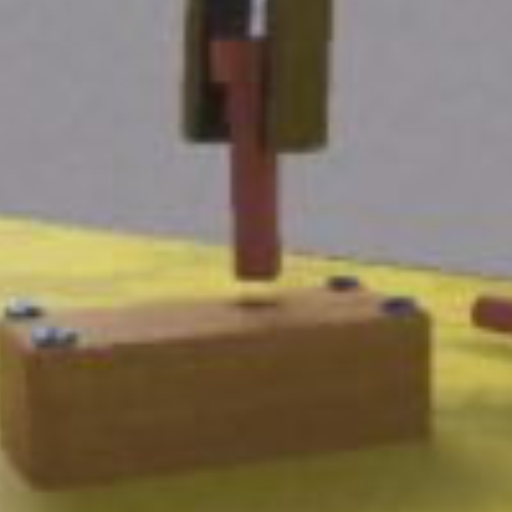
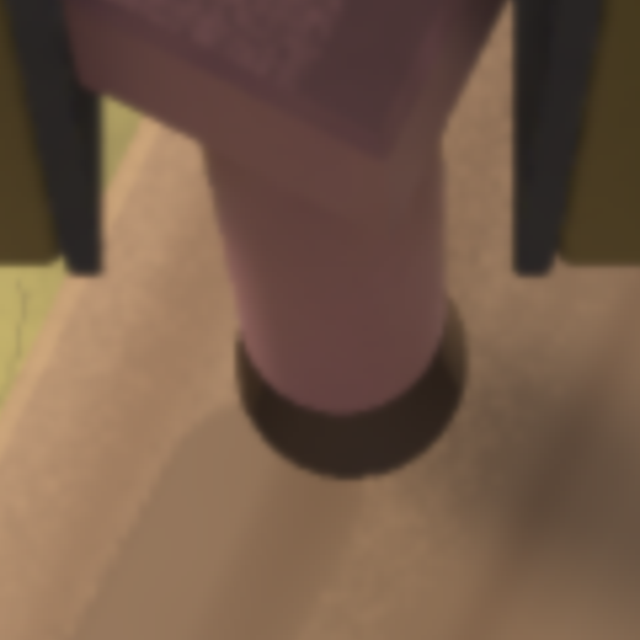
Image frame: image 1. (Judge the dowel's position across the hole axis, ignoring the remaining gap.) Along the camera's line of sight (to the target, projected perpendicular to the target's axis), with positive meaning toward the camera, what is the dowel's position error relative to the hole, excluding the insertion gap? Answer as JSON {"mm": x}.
{"mm": -0.7}

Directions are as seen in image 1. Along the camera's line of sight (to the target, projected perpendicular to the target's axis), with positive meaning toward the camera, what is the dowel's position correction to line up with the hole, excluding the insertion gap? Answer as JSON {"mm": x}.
{"mm": 0.7}

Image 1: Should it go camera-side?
Yes.
